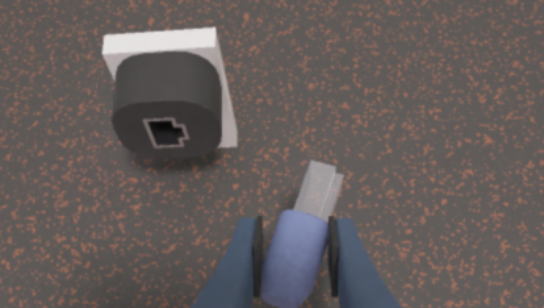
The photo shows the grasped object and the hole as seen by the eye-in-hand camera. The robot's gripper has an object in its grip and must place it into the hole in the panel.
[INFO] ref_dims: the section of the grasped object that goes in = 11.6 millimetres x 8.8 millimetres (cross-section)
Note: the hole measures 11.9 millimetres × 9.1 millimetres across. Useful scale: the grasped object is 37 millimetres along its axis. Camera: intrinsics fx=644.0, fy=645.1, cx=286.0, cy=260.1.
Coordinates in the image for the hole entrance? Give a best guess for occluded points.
(164, 133)
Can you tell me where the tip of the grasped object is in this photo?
(323, 173)
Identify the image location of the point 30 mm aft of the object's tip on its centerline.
(287, 276)
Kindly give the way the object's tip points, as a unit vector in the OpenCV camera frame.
[0.31, -0.90, 0.31]
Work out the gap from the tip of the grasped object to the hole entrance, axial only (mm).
20.6 mm
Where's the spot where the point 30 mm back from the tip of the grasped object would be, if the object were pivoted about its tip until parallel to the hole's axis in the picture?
(330, 278)
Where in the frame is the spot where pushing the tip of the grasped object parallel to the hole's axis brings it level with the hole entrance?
(318, 109)
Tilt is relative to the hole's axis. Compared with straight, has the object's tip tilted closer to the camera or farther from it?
Closer to the camera.
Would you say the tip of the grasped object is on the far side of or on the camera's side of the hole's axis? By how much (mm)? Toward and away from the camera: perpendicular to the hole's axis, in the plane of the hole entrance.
camera's side, 11.7 mm
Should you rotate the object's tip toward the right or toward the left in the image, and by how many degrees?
Toward the left, 20°
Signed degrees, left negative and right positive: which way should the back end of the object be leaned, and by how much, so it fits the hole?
+20°
